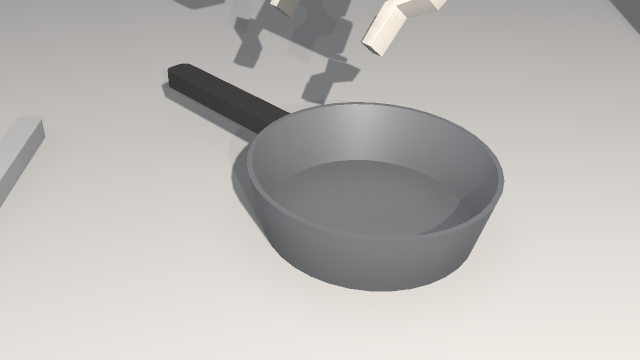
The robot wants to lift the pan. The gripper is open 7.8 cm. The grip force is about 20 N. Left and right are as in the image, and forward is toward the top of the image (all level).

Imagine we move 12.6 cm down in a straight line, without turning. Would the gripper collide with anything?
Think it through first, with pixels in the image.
Path of the gripper's tip: (323, 29) to (315, 187)
Height above the table: 11.4 cm to -1.2 cm
After 7.6 cm, a finger hits the pan at (276, 107).
Answer: Yes
